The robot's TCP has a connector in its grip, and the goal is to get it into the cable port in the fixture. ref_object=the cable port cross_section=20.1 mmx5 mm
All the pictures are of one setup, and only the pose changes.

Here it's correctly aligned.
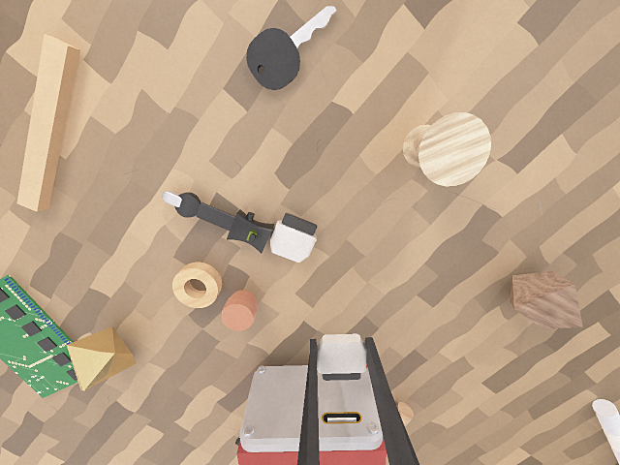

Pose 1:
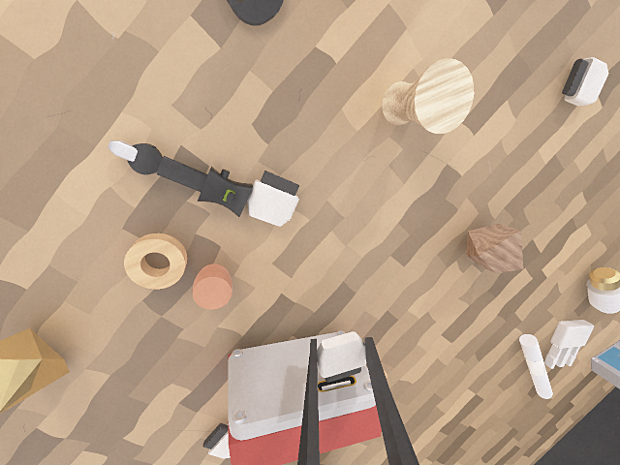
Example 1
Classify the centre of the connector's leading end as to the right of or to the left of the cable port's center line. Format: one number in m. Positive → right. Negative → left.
0.003
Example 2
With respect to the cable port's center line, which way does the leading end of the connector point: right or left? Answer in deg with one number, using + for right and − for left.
6
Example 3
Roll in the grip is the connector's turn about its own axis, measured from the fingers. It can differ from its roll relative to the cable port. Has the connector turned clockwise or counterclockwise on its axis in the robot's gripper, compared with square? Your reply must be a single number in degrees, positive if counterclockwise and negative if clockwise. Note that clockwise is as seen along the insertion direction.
14
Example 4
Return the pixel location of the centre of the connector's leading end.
(343, 374)
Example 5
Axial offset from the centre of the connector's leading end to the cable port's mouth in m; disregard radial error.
0.005 m

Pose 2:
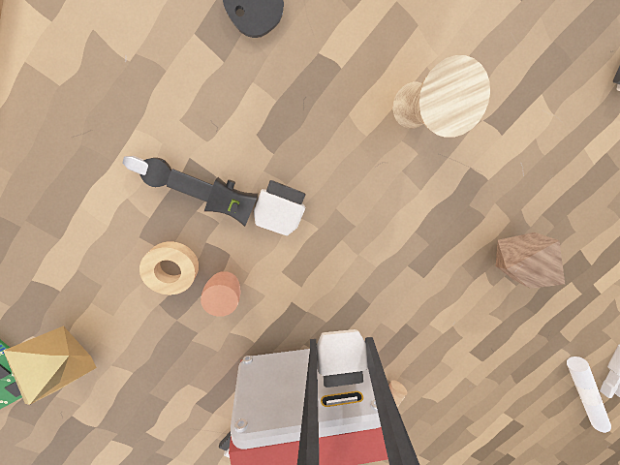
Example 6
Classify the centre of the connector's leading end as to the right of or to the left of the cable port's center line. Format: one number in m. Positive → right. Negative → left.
0.001
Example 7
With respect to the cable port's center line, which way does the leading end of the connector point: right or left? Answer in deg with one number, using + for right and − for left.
4
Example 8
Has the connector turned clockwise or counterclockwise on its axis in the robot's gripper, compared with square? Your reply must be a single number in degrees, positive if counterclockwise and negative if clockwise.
11
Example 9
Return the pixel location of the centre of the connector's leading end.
(343, 383)
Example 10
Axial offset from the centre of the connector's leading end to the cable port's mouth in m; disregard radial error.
0.012 m
